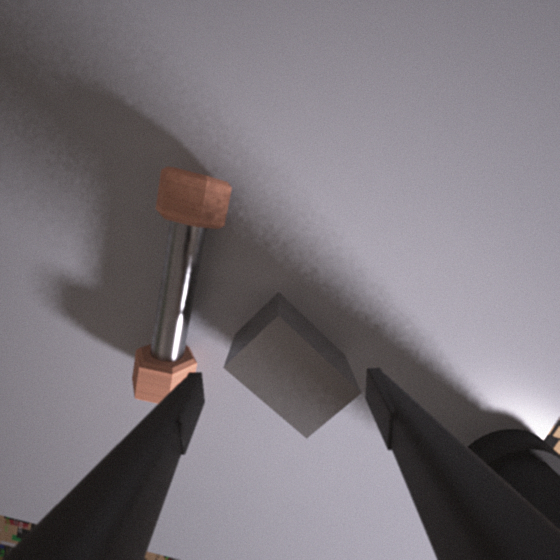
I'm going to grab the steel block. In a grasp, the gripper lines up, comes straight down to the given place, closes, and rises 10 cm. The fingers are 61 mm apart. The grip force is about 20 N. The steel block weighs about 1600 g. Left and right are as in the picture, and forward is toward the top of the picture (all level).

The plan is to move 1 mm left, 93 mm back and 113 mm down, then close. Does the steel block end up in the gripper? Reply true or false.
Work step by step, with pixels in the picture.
Open fingertips: (244, 405) and (318, 403)
Their height above the table: 12 mm
Way in: clear.
The fingers overlap it by 39 mm from their tips.
They meet a corner or a slope.
That's too steep for friction to hold.
Answer: false

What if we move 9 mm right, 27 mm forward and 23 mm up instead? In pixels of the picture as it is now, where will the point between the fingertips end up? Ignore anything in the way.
(319, 350)

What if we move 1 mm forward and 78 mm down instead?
(282, 310)

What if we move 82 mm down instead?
(282, 310)

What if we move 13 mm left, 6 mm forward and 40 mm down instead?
(256, 329)
